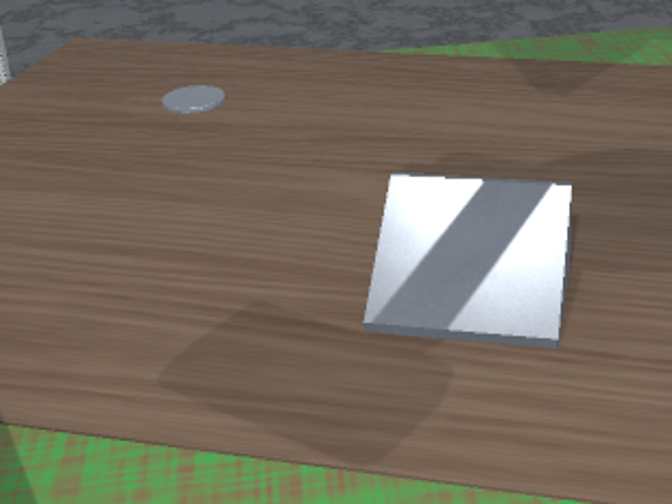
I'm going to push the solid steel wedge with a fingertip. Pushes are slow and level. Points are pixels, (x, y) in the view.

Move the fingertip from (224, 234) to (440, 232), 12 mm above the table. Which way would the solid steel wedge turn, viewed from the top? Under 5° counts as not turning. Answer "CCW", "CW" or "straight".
CW
